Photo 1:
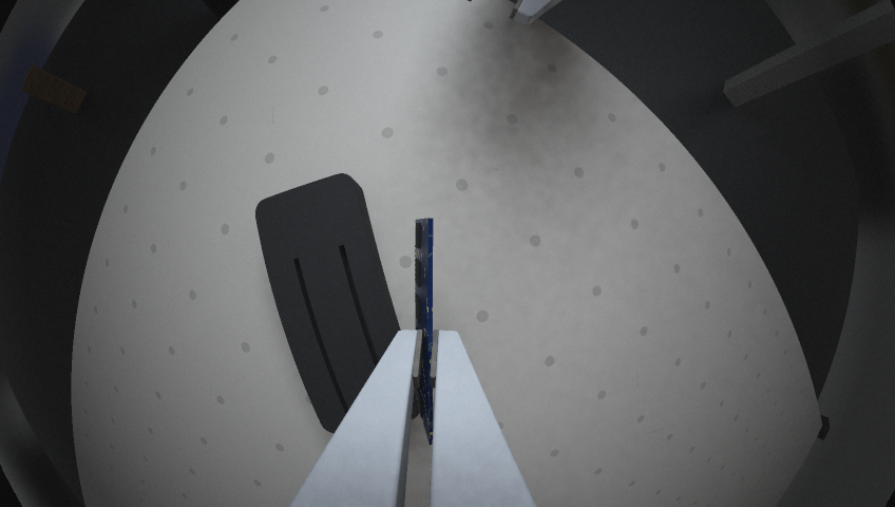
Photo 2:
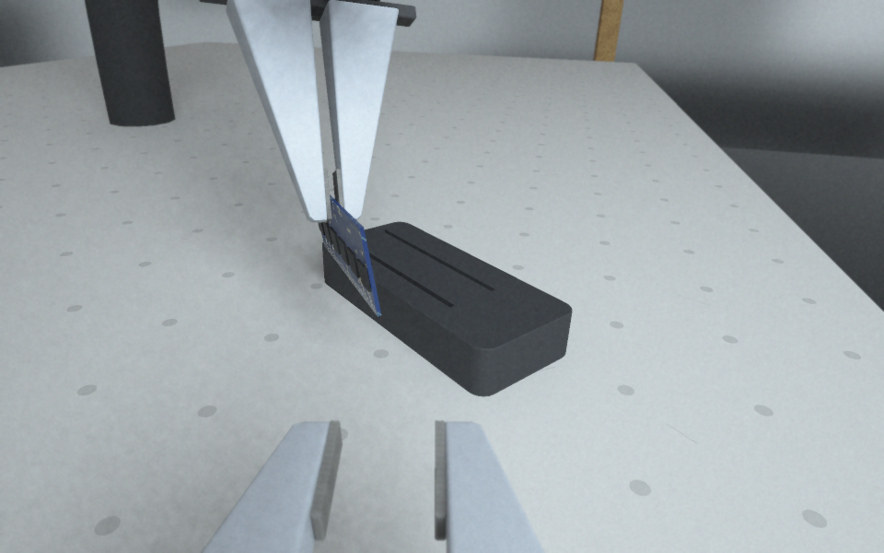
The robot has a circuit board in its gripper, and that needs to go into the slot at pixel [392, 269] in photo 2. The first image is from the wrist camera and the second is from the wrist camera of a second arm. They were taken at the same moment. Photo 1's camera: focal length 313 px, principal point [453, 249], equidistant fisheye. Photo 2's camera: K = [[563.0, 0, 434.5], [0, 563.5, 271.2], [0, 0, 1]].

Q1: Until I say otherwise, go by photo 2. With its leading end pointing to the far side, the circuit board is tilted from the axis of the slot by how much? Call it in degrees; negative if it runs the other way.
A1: -1.9
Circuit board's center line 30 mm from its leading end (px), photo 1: [427, 342]
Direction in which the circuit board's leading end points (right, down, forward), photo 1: [-0.24, -0.08, 0.97]
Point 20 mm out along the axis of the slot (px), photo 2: [392, 229]
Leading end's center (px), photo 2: [348, 275]
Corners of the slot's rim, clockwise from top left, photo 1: [339, 248], [344, 246], [396, 410], [391, 412]
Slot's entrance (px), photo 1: [367, 334]
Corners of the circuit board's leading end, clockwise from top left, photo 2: [325, 247], [328, 246], [380, 313], [375, 314]
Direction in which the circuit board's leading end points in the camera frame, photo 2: [0.13, 0.89, 0.43]
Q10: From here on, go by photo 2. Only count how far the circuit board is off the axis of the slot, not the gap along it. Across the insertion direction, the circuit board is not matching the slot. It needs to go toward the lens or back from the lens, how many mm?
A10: Back from the lens, 16.3 mm.
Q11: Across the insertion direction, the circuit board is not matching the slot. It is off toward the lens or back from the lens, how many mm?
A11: Toward the lens, 16.3 mm.
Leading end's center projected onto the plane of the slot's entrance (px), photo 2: [349, 287]
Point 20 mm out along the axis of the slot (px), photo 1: [358, 348]
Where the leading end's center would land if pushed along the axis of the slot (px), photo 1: [417, 314]
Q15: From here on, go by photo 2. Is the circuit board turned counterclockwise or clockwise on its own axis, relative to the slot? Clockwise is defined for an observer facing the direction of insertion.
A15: Clockwise
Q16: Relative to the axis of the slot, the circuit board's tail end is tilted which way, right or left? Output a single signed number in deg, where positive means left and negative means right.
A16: 9.1
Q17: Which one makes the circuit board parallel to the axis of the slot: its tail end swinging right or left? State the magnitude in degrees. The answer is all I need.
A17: Right, 9.1°
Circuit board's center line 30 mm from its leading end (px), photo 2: [334, 209]
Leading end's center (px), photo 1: [416, 317]
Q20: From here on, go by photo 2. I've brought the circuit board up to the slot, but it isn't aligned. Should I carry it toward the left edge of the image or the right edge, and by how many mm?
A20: The right edge, 19.4 mm
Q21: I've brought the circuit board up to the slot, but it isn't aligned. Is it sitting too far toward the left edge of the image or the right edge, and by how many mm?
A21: The left edge, 19.4 mm
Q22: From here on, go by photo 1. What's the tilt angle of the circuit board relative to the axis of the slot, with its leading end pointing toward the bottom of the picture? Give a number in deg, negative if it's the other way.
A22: -4.5
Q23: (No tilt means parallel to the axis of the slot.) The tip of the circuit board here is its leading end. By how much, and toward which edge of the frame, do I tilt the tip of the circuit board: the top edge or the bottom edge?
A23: 4.5° toward the bottom edge
